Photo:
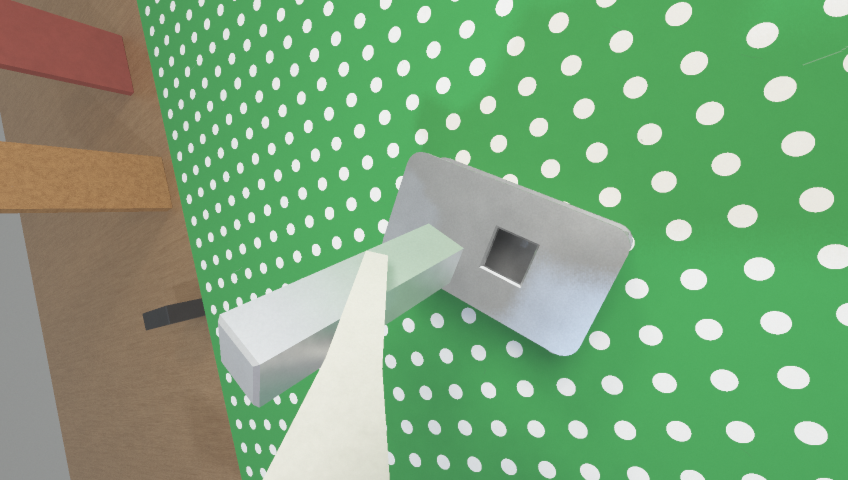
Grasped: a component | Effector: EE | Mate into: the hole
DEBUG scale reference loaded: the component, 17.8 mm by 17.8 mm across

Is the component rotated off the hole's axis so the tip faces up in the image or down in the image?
Up
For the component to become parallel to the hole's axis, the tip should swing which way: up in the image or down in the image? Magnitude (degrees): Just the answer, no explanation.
Down, 9.9 degrees
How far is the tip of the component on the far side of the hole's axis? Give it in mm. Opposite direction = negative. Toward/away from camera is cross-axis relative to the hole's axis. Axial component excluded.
12
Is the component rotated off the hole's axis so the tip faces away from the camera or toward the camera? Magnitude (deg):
Toward, 13.8 degrees
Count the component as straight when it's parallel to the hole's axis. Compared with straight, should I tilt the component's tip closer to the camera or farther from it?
Farther from the camera.
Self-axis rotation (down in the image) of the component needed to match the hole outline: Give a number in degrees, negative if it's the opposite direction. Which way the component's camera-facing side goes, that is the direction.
-7.8
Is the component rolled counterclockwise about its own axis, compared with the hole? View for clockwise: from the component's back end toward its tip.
No
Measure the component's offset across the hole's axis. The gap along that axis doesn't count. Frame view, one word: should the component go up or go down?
down
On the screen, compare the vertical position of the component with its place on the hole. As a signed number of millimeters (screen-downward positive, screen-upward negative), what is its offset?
-10 mm
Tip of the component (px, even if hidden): [441, 252]
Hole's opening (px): [508, 256]
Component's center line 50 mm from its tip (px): [341, 306]
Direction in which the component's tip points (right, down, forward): [0.64, -0.30, 0.71]
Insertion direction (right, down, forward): [0.52, -0.08, 0.85]
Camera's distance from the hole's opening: 17.9 cm
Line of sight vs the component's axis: 43.4 degrees
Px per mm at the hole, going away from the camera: 2.1
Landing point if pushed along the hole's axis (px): [479, 243]
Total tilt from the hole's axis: 16.9 degrees
